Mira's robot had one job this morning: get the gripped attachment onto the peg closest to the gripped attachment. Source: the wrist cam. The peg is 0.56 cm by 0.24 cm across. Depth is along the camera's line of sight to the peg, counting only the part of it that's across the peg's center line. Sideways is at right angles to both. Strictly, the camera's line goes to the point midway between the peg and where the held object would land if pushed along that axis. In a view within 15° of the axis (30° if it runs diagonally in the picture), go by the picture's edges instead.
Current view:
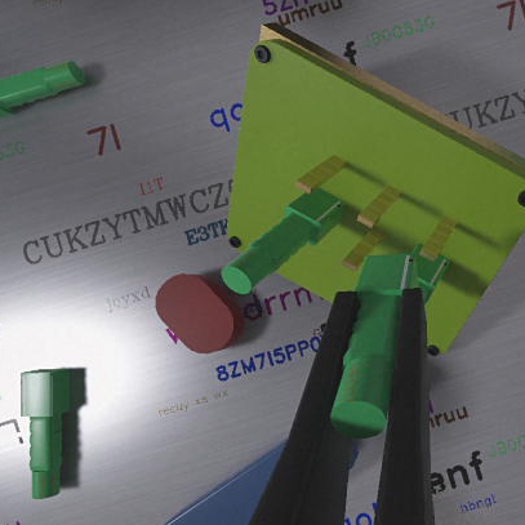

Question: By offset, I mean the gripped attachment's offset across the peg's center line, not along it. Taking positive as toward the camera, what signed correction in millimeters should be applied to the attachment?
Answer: -3.4 mm
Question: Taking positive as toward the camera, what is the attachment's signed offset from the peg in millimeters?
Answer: +3.4 mm
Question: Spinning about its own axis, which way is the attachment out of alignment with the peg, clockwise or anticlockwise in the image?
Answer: It's out anticlockwise.
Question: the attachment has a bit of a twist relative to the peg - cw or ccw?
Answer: ccw
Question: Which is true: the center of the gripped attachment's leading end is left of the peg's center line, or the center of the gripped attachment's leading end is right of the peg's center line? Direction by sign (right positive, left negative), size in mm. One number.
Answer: -6.2
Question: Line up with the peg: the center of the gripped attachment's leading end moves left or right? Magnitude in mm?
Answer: Right, 6.2 mm
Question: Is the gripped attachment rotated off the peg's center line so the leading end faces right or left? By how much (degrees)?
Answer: Left, 11.4°
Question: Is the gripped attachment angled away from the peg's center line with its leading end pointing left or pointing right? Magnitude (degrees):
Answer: Left, 11.4°
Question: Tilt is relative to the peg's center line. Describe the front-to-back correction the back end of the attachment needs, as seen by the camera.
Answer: Leaning away from the camera
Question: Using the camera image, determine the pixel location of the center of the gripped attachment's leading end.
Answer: (392, 271)
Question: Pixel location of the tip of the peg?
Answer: (427, 255)
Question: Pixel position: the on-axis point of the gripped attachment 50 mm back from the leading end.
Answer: (365, 390)
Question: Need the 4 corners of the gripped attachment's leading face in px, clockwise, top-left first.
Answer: (365, 255), (415, 252), (418, 286), (370, 288)
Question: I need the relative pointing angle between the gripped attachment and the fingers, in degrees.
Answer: 15.8°
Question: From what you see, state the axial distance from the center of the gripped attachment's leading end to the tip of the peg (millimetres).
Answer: 21.3 mm
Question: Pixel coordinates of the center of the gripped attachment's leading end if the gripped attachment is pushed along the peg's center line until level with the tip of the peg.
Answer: (416, 237)
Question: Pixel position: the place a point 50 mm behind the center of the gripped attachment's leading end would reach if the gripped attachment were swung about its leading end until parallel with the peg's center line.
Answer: (303, 394)
